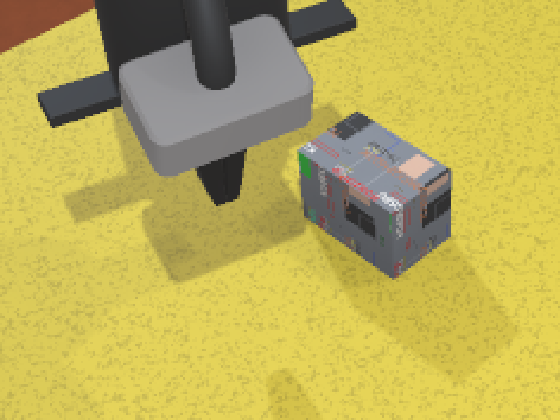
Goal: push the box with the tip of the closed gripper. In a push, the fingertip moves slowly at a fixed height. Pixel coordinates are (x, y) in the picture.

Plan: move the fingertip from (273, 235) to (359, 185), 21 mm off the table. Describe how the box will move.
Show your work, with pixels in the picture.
In the picture, it goes mostly right.
The center of mass is at (375, 193).
The push's line passes above the center of mass.
Pushing right, above the center of mass, turns it clockwise.
Answer: It slides, and turns clockwise by about 30° (seen from above).
